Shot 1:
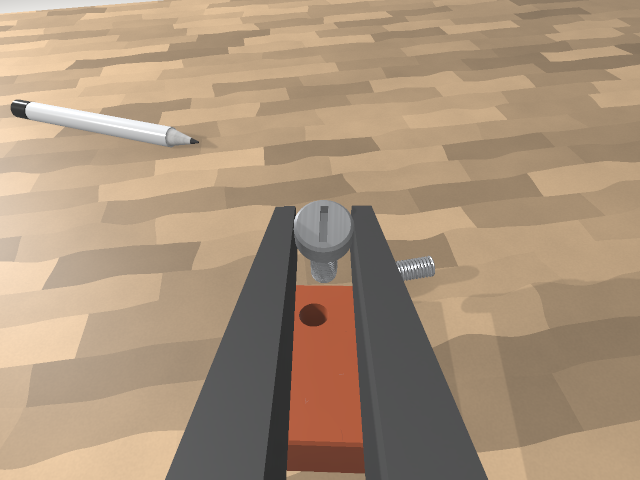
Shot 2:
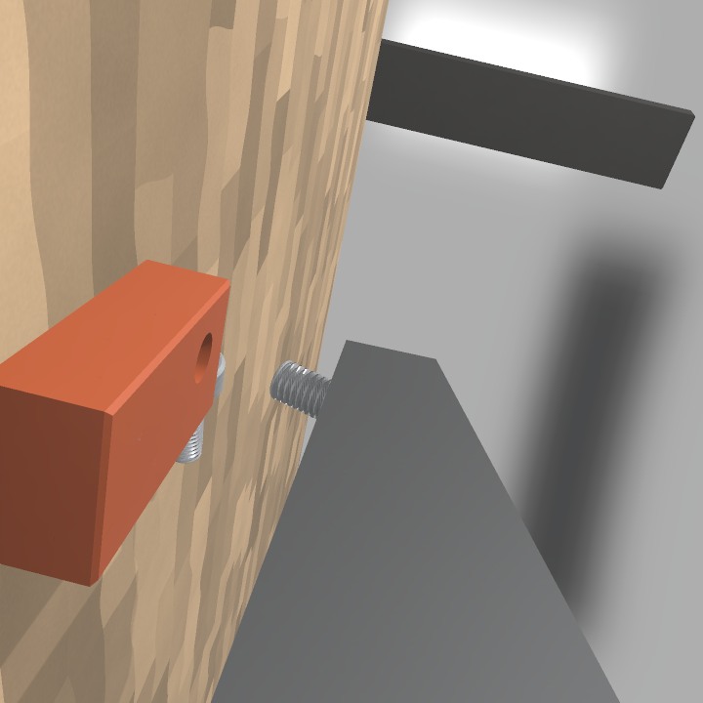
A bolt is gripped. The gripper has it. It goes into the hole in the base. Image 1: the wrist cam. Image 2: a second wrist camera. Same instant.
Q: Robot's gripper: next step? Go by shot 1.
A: Tilt the bolt's tail end 20° farther from the camera, pivoting on its tip. Move the bolt 4 mm left and 5 mm closer to the camera. Then push it straight in.
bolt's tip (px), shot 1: (324, 271)
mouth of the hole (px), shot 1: (313, 314)
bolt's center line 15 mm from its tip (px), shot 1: (323, 249)
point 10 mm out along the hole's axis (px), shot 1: (312, 293)
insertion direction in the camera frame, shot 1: [0.04, 0.74, 0.67]
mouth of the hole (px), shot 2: (203, 357)
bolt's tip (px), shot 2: (280, 379)
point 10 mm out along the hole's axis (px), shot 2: (258, 371)
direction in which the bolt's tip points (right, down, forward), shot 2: [-0.87, -0.39, 0.32]
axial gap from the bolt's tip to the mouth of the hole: 13 mm
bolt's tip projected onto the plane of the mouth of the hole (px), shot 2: (210, 361)
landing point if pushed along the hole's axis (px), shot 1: (325, 300)
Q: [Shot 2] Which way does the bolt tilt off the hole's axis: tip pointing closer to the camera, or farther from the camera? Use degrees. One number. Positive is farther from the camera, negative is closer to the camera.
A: 17
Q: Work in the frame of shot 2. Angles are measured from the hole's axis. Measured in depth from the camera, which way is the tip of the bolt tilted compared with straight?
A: Away from the camera
